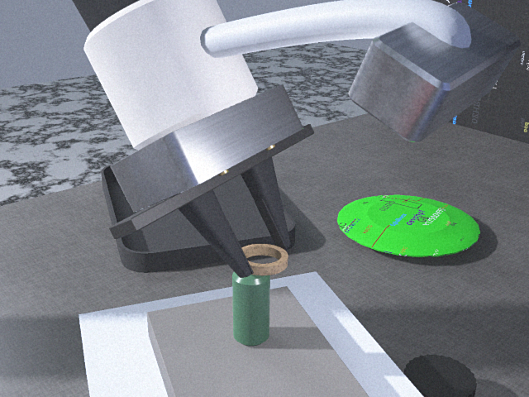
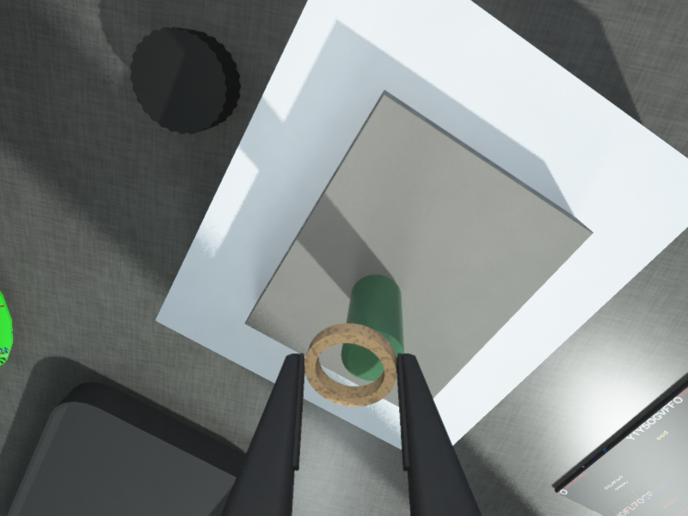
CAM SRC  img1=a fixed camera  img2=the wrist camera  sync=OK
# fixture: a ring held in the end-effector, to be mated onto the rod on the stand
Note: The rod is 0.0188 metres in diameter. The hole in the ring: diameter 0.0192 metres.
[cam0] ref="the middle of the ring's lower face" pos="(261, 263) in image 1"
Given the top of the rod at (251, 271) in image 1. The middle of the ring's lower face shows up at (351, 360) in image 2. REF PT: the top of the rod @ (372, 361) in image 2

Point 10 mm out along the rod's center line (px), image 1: (251, 253)
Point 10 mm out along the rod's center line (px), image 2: (370, 384)
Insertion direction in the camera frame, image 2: [0.10, -0.42, 0.90]
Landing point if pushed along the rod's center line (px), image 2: (352, 354)
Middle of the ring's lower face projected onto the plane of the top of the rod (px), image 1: (261, 268)
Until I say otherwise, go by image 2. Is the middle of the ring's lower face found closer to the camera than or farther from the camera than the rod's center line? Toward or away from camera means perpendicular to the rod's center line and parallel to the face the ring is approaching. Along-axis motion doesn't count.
Closer
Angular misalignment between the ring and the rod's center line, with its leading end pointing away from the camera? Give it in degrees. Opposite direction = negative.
-0.9
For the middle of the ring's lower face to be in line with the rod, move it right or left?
Right
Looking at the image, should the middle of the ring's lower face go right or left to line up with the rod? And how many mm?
5.9 mm right
